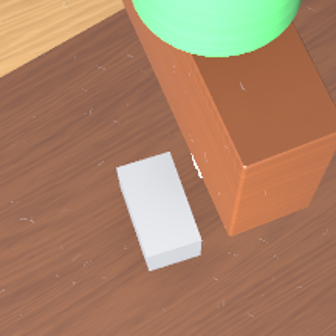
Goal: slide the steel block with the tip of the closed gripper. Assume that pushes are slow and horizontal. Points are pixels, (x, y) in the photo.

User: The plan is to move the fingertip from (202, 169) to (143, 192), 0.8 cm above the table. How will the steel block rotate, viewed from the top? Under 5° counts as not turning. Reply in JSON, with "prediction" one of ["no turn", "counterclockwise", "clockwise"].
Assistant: {"prediction": "counterclockwise"}
